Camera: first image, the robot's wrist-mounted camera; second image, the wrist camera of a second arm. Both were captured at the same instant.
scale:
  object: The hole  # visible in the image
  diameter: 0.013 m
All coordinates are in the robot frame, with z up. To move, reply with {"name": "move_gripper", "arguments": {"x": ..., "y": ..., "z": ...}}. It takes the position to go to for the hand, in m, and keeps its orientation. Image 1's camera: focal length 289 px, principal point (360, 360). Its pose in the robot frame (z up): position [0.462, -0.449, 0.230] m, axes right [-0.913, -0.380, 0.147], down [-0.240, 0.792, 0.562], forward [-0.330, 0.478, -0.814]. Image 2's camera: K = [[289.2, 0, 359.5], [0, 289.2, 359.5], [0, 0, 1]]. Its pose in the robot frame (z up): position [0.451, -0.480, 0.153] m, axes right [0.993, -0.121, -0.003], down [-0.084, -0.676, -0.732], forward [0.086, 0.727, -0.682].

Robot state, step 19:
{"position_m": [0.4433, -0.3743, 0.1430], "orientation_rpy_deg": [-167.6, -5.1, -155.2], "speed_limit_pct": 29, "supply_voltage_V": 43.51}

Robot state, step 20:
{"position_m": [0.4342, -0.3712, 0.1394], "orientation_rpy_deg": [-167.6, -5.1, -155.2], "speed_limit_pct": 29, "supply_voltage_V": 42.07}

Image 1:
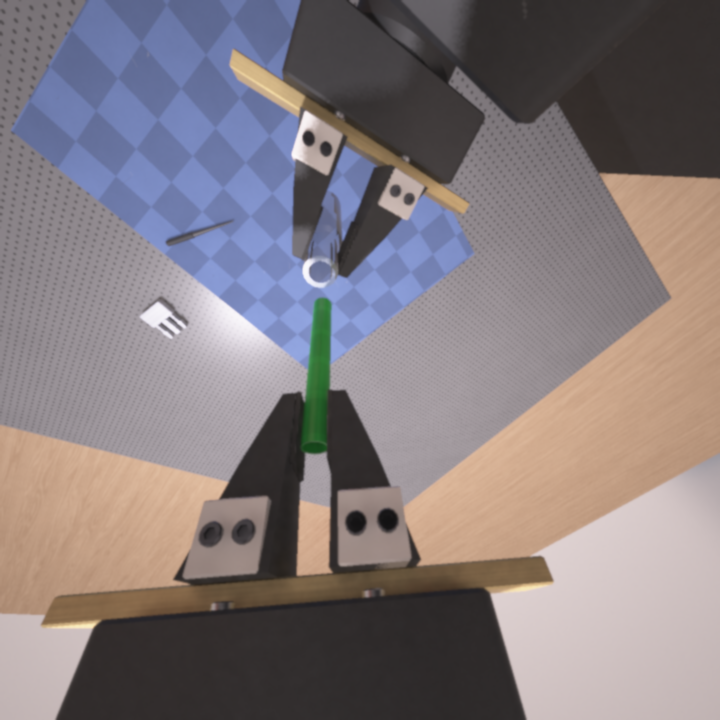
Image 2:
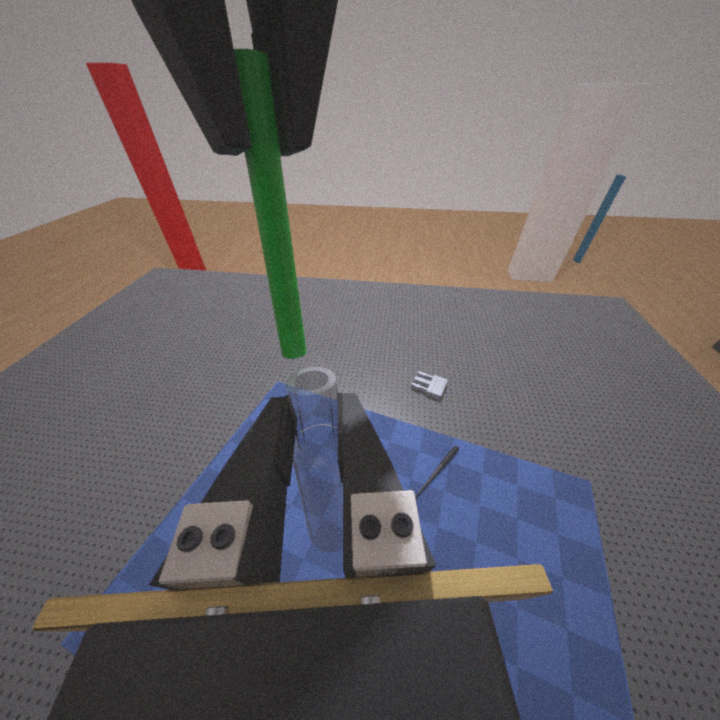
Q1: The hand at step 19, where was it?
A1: [0.4433, -0.3743, 0.1430]

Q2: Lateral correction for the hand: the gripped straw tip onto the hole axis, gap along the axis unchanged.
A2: {"name": "move_gripper", "arguments": {"x": 0.4415, "y": -0.3883, "z": 0.1431}}

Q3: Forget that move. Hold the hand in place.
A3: {"name": "move_gripper", "arguments": {"x": 0.4342, "y": -0.3712, "z": 0.1394}}
